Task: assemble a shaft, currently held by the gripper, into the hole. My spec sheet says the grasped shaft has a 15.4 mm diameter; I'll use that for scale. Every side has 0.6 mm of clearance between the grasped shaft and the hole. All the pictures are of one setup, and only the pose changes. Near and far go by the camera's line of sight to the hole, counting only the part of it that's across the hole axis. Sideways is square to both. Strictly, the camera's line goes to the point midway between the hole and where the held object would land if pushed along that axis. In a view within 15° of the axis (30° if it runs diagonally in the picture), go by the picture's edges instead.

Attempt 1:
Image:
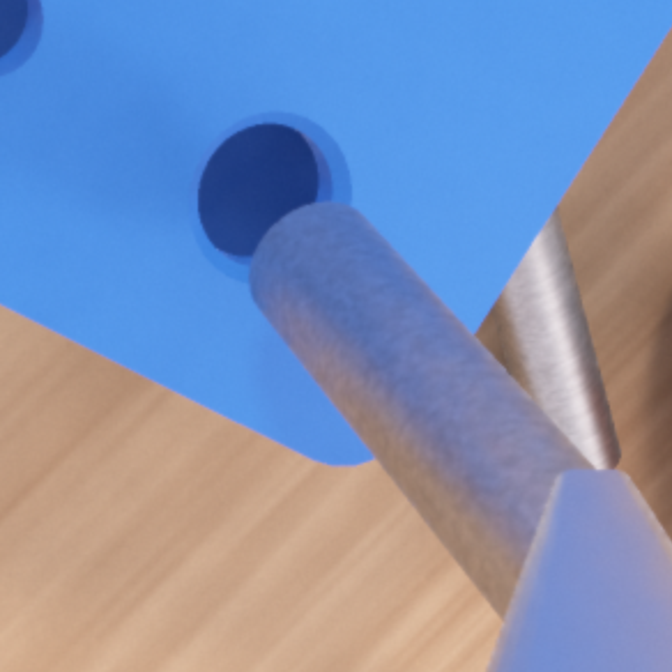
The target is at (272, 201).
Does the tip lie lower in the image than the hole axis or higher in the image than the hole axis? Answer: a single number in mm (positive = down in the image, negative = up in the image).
3

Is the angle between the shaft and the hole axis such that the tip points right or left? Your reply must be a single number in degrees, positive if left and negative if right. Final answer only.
0.8

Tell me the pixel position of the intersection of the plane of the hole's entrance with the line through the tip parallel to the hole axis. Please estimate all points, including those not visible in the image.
(273, 231)

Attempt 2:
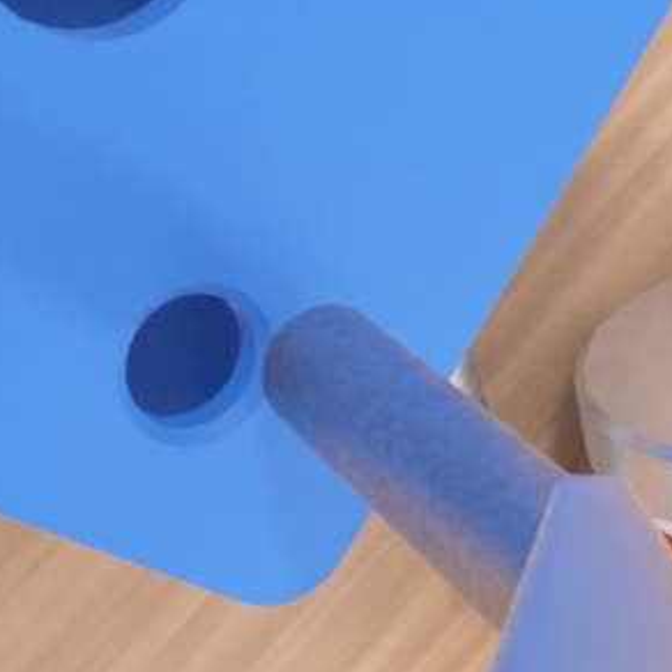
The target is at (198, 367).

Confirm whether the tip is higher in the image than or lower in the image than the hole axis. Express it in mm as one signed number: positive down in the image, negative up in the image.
-9

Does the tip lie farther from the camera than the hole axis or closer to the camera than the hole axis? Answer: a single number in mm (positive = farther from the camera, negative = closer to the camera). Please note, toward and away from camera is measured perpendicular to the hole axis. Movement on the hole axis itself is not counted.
8

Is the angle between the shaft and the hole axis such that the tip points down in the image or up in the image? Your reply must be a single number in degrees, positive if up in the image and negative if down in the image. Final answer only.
3.7

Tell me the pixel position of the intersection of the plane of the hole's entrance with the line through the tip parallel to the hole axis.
(288, 341)

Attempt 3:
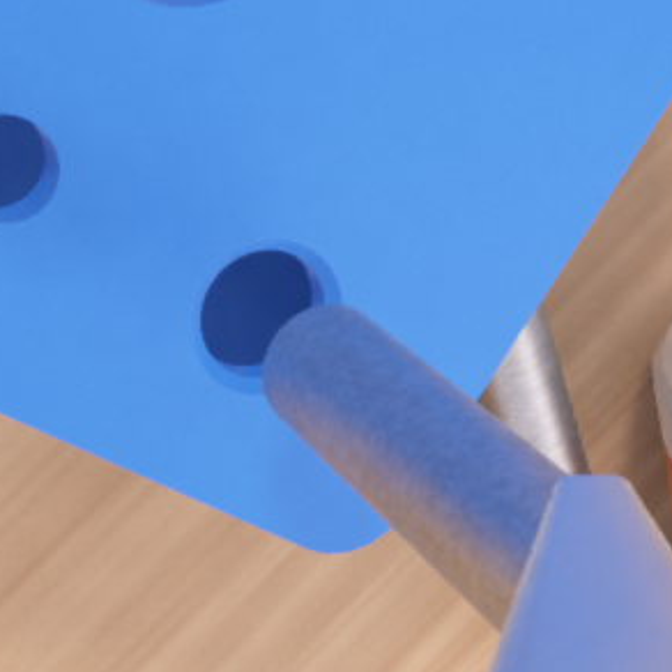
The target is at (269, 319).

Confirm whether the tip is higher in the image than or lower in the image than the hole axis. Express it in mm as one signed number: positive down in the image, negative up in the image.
0

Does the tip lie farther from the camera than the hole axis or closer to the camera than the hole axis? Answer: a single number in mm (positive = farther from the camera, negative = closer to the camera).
0

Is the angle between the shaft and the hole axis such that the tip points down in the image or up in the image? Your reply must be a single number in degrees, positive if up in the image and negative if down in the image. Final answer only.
0.0

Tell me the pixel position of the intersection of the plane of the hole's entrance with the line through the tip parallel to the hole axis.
(269, 319)

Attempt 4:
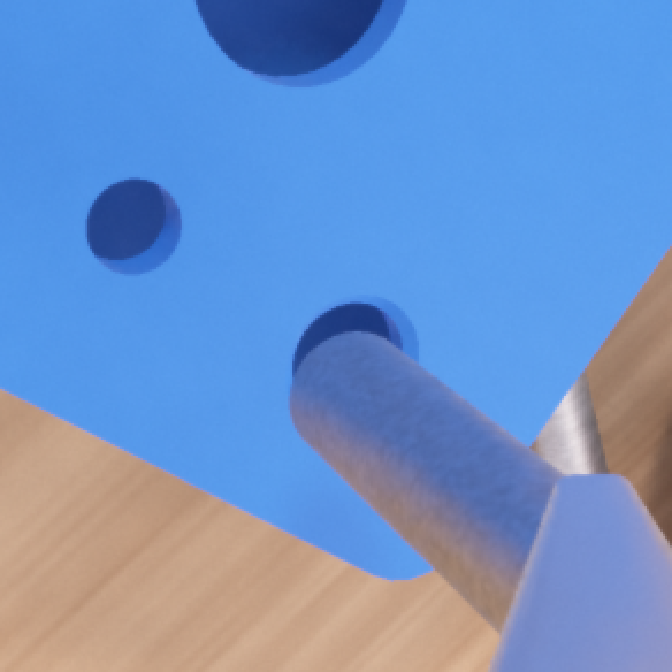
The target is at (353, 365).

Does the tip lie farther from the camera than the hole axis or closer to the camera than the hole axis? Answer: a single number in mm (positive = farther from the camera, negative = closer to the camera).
-13

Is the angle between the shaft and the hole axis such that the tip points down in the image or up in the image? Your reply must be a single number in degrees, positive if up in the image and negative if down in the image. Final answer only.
-0.3

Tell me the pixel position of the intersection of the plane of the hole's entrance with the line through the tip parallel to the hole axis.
(272, 326)

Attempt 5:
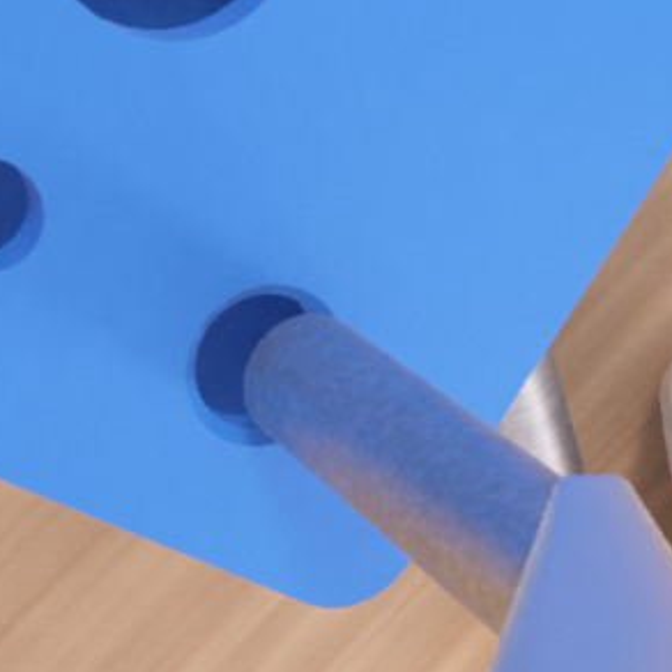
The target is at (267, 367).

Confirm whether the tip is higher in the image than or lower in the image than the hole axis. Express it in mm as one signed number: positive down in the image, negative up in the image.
-2

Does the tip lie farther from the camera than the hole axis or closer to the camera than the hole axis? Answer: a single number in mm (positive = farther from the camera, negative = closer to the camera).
2

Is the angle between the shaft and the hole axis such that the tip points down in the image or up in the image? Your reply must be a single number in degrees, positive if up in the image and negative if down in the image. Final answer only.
-1.6

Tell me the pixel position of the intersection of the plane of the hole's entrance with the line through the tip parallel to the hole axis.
(288, 364)

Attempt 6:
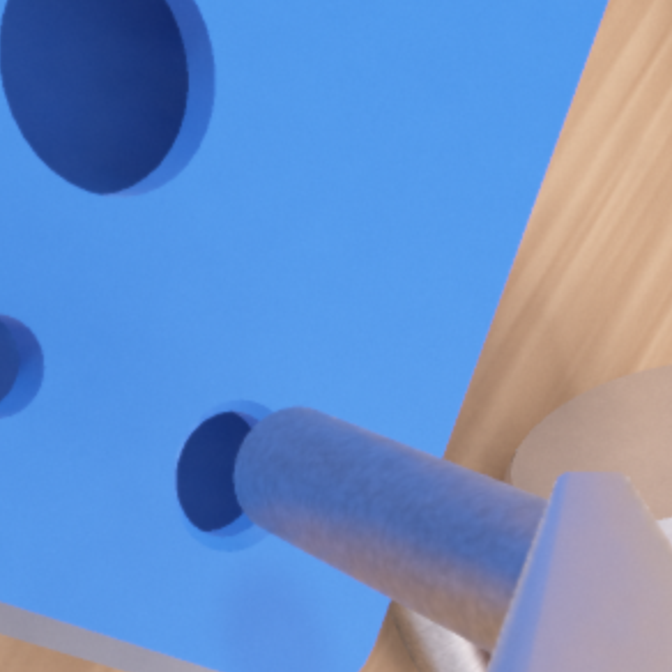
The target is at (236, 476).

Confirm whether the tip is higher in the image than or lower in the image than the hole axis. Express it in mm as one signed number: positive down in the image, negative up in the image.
-2

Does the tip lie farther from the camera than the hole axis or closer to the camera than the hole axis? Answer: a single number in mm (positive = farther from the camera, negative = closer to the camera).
-7

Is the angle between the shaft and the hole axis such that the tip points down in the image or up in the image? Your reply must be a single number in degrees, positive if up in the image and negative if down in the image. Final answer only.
6.0

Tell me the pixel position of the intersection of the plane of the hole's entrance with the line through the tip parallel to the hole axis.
(198, 446)

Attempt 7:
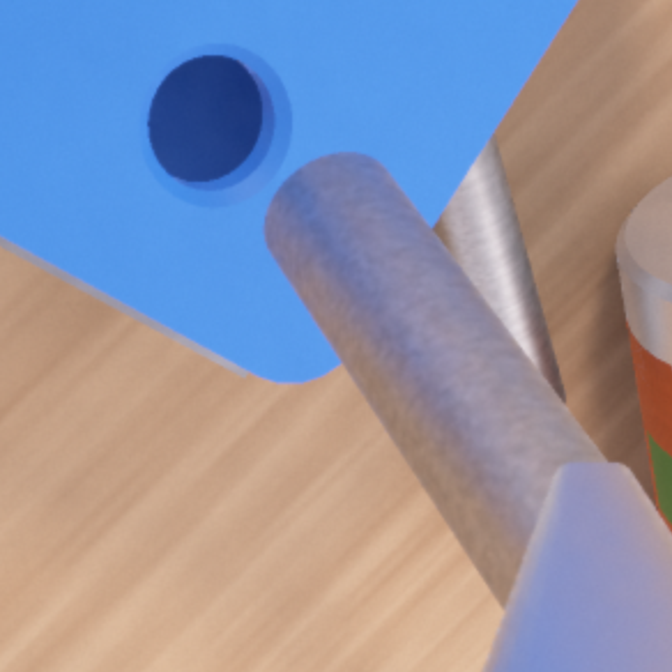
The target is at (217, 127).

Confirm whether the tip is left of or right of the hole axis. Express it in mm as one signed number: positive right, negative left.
0

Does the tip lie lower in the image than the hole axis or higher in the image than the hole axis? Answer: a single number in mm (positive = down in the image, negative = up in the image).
0

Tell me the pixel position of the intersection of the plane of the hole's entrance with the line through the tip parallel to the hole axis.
(214, 129)

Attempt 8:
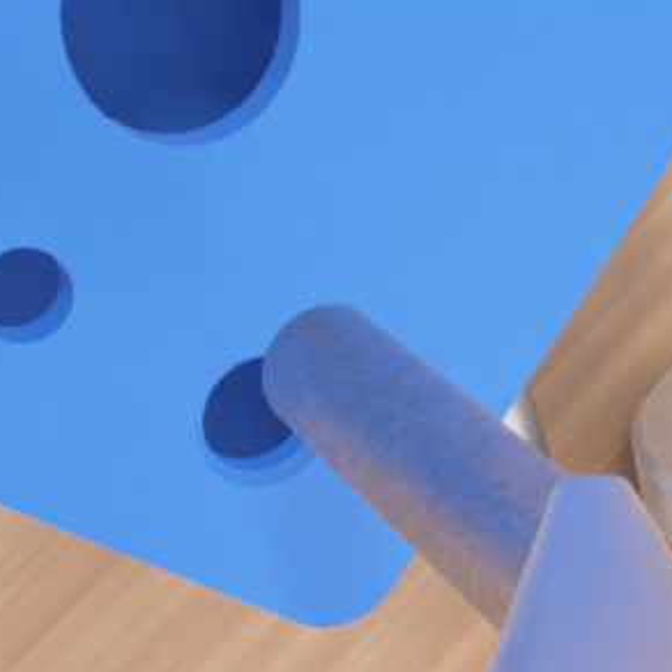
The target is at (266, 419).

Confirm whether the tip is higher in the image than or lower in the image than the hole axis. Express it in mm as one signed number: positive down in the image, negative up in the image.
-9

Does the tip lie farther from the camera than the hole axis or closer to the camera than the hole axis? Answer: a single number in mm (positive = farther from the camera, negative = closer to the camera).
-14

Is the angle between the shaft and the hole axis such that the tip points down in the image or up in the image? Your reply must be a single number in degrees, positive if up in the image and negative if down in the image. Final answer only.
0.0

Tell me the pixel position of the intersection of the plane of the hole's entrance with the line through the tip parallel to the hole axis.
(247, 301)
